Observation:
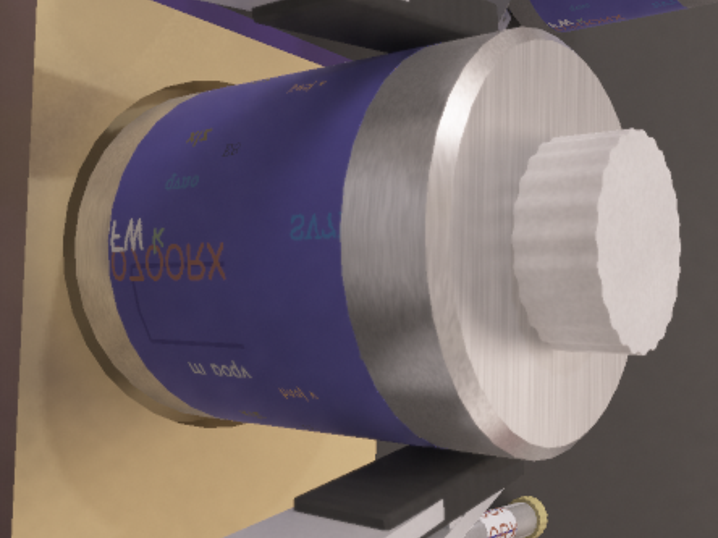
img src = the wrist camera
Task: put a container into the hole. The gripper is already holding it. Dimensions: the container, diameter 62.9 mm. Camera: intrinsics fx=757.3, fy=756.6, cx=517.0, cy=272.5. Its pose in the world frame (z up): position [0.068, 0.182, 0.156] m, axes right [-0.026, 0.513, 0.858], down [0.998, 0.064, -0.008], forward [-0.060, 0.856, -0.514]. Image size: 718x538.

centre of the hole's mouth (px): (238, 254)
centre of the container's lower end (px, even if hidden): (229, 255)
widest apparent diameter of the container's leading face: 300 px
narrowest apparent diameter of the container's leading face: 254 px
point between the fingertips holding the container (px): (468, 247)
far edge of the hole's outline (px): (356, 251)
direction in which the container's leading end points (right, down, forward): [-0.86, 0.01, 0.51]
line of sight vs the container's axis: 38.5 deg
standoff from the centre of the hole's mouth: 0.2 mm
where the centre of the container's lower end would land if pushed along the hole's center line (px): (229, 255)
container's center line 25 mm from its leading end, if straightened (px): (321, 253)
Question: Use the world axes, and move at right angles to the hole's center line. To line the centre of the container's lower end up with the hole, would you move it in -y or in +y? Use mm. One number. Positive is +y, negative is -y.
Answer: +2.2
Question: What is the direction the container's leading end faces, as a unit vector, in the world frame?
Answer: [0.00, 0.00, -1.00]
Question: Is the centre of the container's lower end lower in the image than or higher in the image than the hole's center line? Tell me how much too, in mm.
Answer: 0.1 mm lower
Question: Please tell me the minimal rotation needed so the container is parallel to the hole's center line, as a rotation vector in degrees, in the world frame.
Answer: [0, 0, 0]
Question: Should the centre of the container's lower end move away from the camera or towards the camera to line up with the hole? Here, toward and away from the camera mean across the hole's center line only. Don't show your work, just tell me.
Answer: away
